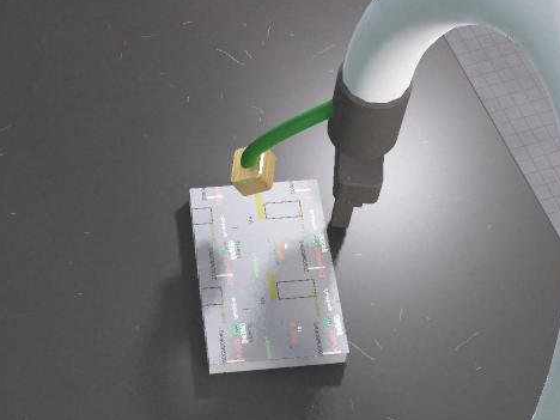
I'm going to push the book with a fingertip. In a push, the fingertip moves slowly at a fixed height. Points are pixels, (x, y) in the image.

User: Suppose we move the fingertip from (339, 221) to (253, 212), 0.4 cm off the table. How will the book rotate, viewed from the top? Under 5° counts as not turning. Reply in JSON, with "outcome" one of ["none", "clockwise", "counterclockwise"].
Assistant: {"outcome": "counterclockwise"}

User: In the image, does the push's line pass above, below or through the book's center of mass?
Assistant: Above it

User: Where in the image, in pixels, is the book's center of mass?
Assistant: (265, 272)

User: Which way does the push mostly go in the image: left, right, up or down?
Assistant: left
